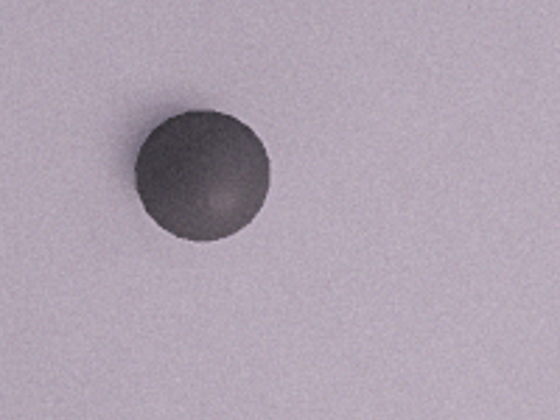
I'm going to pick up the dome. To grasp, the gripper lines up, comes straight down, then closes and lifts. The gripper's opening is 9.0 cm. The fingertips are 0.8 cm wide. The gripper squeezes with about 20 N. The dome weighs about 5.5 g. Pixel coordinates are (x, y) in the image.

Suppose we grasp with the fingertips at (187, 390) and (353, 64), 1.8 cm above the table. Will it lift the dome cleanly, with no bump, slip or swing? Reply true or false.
false
